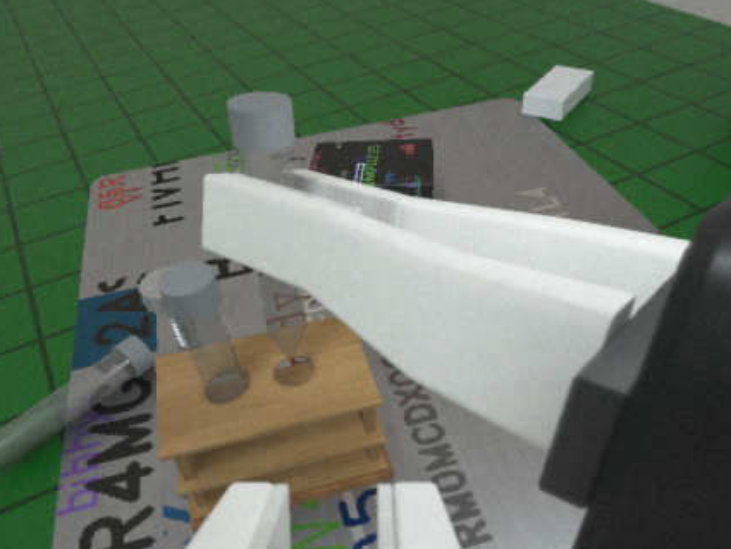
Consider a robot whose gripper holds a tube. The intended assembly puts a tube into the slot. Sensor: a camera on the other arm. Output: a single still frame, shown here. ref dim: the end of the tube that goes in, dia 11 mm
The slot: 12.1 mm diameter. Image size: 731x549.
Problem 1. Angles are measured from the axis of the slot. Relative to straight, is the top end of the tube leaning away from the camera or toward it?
It leans 4 degrees away from the camera.
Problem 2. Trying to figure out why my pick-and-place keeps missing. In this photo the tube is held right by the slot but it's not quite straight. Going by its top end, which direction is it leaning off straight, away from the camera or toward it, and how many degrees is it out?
Away from the camera, 4°
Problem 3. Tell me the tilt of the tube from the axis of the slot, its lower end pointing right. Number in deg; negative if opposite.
-5
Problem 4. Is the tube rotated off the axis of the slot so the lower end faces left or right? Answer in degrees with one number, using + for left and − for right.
+5
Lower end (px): [289, 354]
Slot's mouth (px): [293, 368]
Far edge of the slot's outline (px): [290, 354]
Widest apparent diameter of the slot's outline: 43 px
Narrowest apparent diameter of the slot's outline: 30 px
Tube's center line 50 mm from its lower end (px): [268, 177]
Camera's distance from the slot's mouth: 17.6 cm
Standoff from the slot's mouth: 5.8 mm
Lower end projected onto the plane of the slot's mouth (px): [293, 369]
